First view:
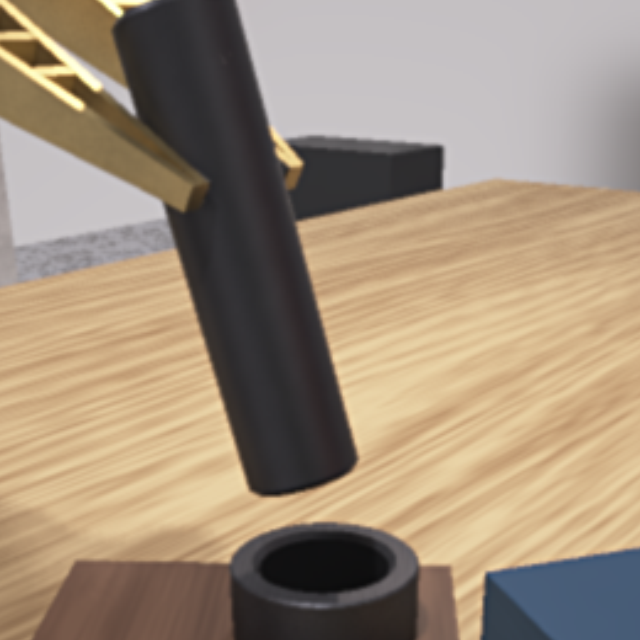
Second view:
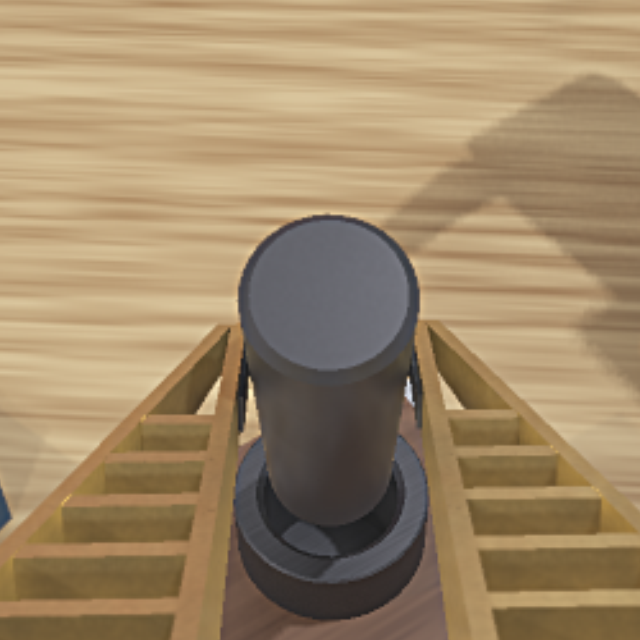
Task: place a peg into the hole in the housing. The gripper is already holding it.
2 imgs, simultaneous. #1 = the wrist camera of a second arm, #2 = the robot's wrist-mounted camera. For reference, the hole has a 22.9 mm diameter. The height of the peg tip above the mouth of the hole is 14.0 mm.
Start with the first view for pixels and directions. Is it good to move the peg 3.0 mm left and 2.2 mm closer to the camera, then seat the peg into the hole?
No. That move goes the wrong way. Swing the peg's upper end 15° right and 10° closer to the camera, pivoting on its leading end. Move the peg 3.0 mm right and 2.2 mm closer to the camera. Then guide it straight in.
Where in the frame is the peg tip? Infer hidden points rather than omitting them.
(305, 480)
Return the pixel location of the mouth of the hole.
(324, 560)
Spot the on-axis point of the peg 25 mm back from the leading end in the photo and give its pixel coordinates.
(264, 336)
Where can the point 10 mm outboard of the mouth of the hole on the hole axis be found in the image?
(323, 507)
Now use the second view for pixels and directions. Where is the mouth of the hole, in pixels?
(330, 490)
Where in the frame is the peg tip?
(329, 465)
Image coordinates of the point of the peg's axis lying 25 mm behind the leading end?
(329, 422)
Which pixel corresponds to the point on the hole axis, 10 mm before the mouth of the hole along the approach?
(330, 458)
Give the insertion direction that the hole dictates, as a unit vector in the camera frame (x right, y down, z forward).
[0.01, 0.70, 0.72]
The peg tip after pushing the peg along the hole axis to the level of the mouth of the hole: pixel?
(330, 510)
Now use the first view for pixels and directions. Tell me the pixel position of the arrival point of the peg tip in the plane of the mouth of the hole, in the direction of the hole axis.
(307, 554)
